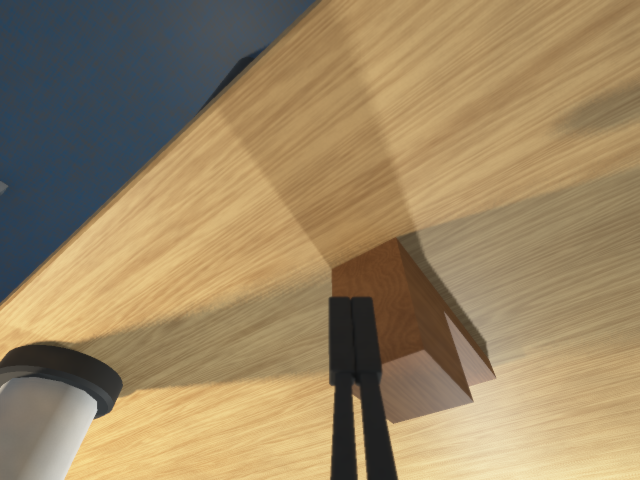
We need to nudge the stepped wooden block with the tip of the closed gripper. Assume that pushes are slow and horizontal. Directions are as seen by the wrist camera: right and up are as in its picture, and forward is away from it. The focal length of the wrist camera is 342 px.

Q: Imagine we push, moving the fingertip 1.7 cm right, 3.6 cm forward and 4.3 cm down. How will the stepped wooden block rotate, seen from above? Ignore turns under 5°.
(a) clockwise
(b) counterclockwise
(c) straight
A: b

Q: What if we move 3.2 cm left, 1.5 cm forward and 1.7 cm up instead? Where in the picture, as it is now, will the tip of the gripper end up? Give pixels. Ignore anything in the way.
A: (272, 256)

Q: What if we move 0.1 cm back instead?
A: (350, 304)

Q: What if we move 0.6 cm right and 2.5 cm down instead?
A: (366, 368)

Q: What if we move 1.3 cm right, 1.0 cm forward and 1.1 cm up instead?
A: (378, 273)
